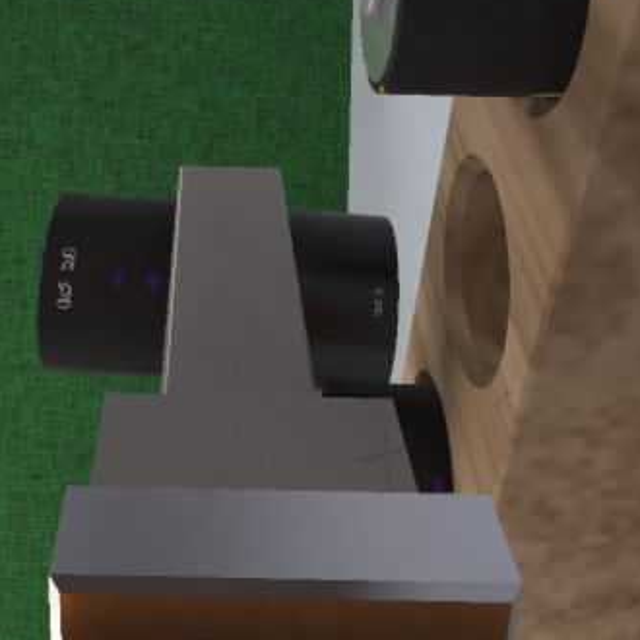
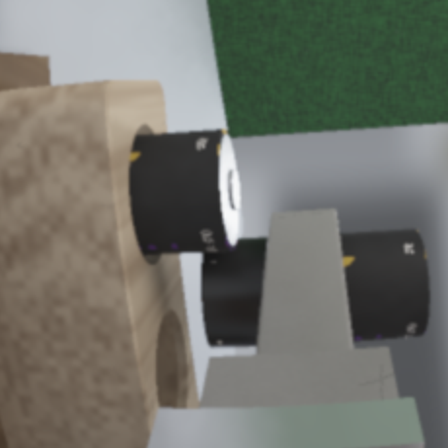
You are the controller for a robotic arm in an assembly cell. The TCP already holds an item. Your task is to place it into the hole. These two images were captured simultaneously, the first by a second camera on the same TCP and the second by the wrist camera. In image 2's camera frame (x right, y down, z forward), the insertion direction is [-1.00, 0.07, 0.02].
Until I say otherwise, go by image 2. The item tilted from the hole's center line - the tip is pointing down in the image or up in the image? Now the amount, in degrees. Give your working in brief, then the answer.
Tip at [207, 293]
50 mm back along its center line: [418, 282]
If it were straight, that would be at [420, 279]
The difference has a component of 1.5 px down in the image
At about 4.19 px/mm, that's 1.5 / 4.19 = 0.4 mm
Its back end leans asin(0.4 / 50) = 0° that way
Answer: 0 degrees
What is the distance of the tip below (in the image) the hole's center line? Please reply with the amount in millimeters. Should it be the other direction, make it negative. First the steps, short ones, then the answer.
Tip at [207, 293], hole at [173, 373]
Gap along the axis ≈ 8.5 mm
Pushed straight in, it lands at [172, 294]
Its miss has a component of 78.5 px up in the image
Scale that way ≈ 4.21 px/mm
Offset = 78.5 / 4.21 = 18.6 mm
Answer: -18.6
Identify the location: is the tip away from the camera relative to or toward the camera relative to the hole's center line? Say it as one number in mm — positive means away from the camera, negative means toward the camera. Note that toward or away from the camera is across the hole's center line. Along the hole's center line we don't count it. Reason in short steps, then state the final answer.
Image 2: tip at [207, 293], hole at [173, 373]
Image 1: tip at [384, 303], hole at [472, 268]
Let g be the gap along the axis, d the offset away from image 2's camera, and s the offset downward in image 2
s ≈ -18.6 mm
In image 2 it looks 8.6 mm out along the axis: 0.97 g + 0.24 d + 0.02 s = 8.6
In image 1 it looks 5.5 mm across the axis (down is positive): -0.91 d - 0.42 s = 5.5
Solving: g = 8.6 mm, d = 2.5 mm
Answer: 2.5
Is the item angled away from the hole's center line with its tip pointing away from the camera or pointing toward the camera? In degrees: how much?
Toward, 3 degrees
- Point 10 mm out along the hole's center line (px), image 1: [397, 266]
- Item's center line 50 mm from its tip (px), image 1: [53, 278]
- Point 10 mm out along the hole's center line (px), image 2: [215, 372]
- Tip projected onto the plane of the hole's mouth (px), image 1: [440, 304]
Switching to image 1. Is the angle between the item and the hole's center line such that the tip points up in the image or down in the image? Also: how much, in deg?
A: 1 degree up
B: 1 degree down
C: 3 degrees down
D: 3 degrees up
C
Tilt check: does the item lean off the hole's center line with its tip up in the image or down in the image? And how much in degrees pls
Down, 3 degrees
